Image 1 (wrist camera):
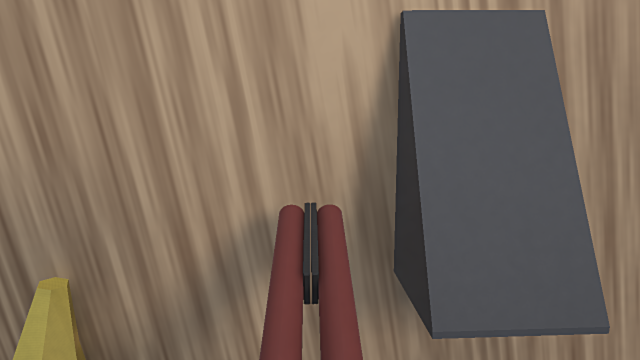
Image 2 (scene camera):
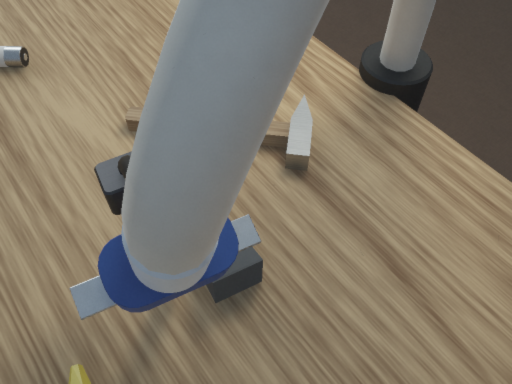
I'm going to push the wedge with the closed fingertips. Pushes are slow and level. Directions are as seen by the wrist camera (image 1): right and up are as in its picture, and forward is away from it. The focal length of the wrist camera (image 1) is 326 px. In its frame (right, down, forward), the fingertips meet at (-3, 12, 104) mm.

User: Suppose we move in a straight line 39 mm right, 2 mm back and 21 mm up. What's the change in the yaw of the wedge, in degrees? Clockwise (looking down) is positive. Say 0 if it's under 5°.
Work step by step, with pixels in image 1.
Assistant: The push goes from (310, 216) to (435, 148).
In image 1, it goes mostly right.
The center of mass is at (478, 193).
The push's line passes above the center of mass.
Pushing right, above the center of mass, turns it clockwise.
Answer: 20
